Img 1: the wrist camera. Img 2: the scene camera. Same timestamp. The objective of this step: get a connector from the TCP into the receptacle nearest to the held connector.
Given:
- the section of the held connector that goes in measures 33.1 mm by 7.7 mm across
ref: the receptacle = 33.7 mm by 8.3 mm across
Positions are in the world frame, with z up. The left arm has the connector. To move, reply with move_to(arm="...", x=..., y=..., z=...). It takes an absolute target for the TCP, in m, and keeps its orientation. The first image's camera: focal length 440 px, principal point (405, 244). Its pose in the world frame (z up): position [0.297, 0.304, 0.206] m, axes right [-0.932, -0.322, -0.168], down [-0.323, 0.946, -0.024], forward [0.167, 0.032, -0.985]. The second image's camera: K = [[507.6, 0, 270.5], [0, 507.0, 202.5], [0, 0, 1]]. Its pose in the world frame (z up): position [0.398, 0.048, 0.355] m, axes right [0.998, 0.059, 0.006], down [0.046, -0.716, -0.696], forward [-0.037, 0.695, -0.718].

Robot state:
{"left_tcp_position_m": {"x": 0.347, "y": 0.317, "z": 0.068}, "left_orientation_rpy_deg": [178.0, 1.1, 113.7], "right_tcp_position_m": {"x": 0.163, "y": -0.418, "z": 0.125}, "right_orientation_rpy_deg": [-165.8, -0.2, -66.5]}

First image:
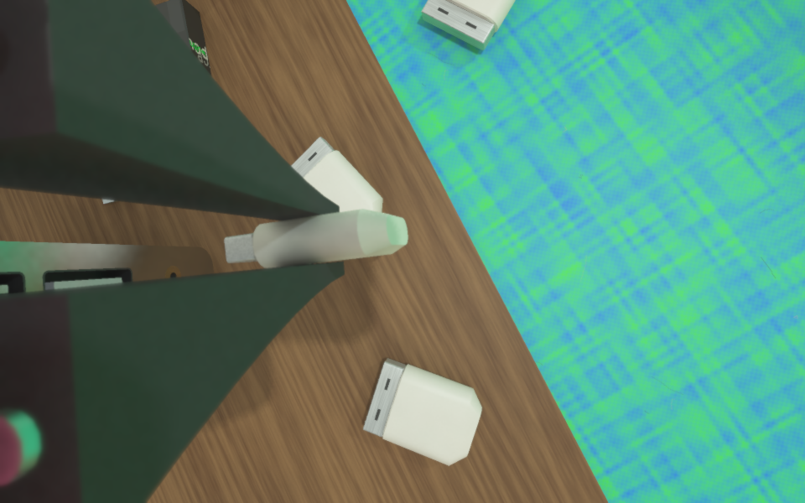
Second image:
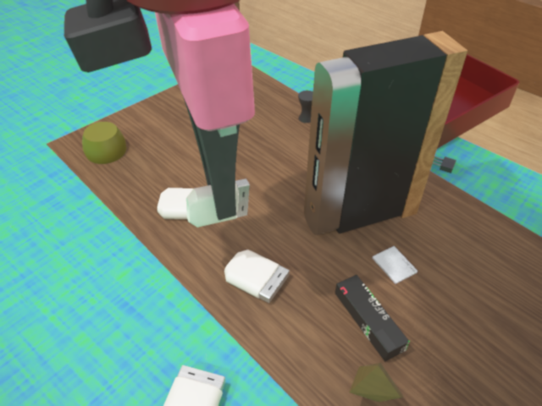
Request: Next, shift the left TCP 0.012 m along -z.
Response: move_to(arm="left", x=0.347, y=0.317, z=0.056)
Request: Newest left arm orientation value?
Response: [178.0, 1.1, 113.7]
